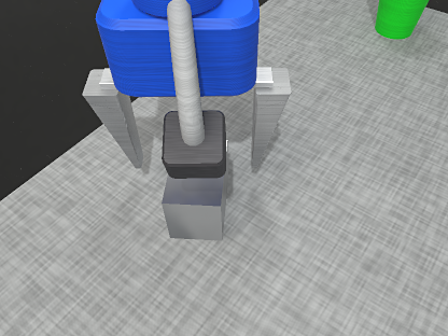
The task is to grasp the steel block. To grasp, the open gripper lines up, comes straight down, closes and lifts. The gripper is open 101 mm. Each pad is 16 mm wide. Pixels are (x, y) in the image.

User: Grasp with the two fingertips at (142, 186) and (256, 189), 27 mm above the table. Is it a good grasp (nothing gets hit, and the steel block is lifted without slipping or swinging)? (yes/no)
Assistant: yes
